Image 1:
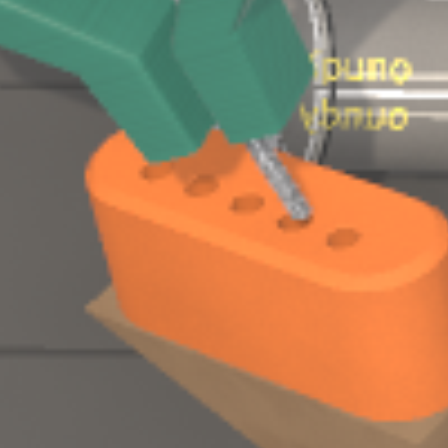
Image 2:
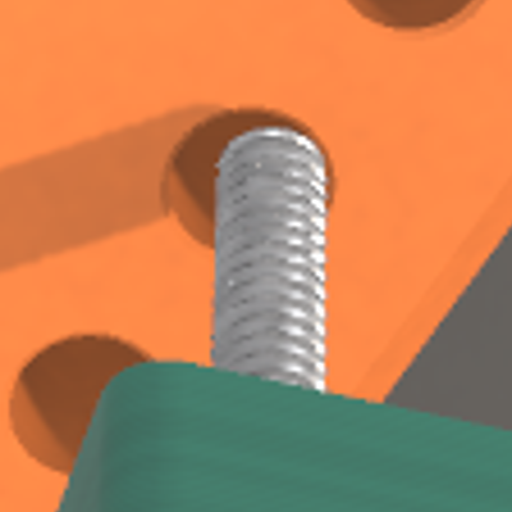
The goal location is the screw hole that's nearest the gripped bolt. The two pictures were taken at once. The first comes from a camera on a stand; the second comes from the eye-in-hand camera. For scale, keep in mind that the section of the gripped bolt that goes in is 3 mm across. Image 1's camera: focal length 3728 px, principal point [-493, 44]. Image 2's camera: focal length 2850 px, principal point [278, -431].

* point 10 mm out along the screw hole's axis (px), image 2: [282, 360]
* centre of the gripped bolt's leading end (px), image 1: [301, 214]
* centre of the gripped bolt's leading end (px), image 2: [272, 163]
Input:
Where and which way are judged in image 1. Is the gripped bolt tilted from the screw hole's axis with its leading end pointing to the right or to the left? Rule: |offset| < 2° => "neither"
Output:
right
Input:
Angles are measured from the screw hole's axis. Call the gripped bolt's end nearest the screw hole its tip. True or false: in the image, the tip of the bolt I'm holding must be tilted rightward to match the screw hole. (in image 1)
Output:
False
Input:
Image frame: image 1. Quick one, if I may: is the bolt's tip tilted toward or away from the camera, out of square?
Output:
Toward
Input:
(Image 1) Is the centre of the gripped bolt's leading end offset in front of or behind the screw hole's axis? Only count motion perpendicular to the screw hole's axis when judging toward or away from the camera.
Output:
in front
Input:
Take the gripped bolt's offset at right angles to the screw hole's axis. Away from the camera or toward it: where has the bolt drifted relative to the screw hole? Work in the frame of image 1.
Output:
Toward it
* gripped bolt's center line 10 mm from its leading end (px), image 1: [265, 156]
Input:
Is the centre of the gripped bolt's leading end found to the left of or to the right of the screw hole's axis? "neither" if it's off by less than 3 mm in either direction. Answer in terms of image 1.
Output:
neither
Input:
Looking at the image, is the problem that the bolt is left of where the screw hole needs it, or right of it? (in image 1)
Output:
It's right of it.
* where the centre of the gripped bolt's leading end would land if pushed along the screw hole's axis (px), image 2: [267, 145]
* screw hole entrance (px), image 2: [248, 187]
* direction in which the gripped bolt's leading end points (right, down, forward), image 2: [0.01, -0.52, 0.85]
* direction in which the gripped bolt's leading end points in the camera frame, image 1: [0.55, 0.78, 0.30]
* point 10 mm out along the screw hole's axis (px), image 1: [280, 161]
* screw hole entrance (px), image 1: [294, 219]
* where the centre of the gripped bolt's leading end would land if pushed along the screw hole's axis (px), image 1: [303, 221]
